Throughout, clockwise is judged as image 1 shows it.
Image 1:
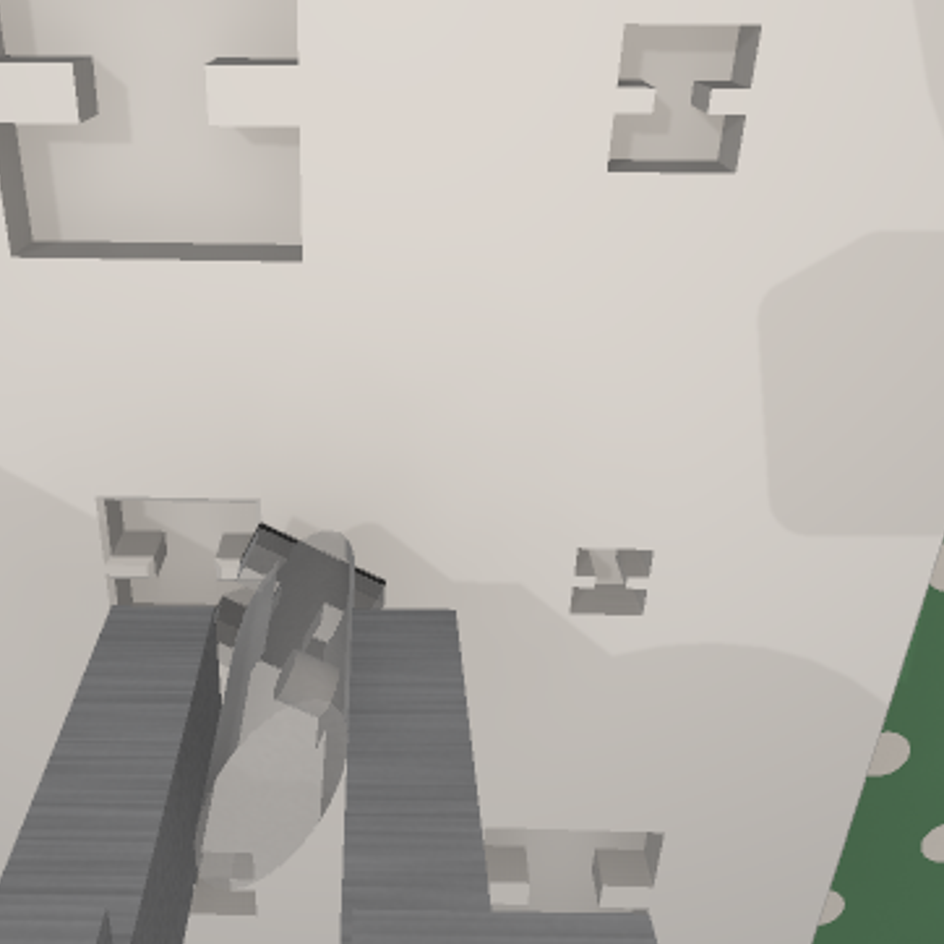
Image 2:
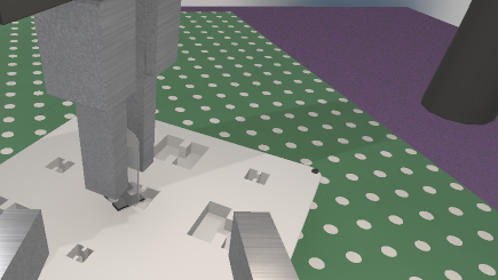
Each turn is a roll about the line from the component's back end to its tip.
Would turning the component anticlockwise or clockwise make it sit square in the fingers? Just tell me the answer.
Anticlockwise
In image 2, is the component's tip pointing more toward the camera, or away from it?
Away
